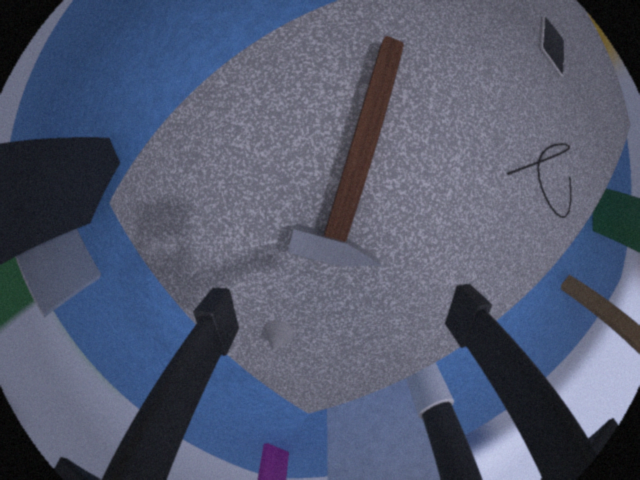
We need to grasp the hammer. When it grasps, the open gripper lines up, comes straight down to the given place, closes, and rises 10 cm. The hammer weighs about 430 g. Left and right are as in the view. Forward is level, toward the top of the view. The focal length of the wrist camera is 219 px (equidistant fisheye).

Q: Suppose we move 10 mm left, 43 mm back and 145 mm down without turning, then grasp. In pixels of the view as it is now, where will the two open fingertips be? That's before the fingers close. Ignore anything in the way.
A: (279, 263) and (365, 263)

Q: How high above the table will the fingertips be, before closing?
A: 12 mm

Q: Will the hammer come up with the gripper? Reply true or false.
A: false
